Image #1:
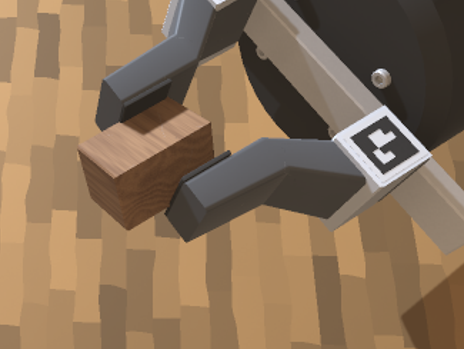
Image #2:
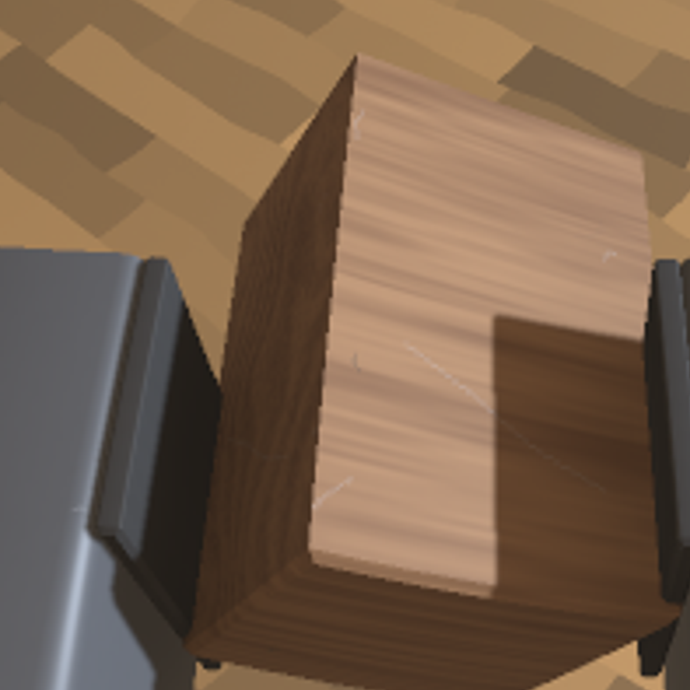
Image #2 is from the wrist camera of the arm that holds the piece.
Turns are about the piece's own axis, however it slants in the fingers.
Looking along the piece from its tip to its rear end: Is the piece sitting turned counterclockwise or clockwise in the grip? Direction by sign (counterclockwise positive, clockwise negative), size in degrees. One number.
29
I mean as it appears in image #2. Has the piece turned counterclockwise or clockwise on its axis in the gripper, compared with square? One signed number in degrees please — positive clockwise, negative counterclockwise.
29
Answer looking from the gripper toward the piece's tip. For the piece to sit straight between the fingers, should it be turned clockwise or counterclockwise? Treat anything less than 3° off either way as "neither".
counterclockwise
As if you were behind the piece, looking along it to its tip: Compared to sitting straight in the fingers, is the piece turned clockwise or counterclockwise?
clockwise
